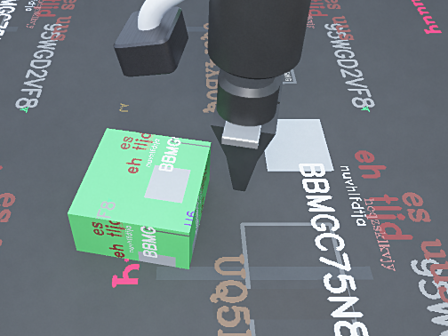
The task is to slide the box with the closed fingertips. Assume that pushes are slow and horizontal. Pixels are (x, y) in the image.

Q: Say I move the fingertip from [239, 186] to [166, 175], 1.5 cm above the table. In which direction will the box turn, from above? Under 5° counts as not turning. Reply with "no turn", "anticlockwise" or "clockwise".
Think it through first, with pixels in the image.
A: In the image, it goes mostly left.
The center of mass is at [145, 194]. Projected to the push's height, it's at [146, 200].
The push's line passes above the center of mass.
Pushing left, above the center of mass, turns it counterclockwise.
Answer: anticlockwise
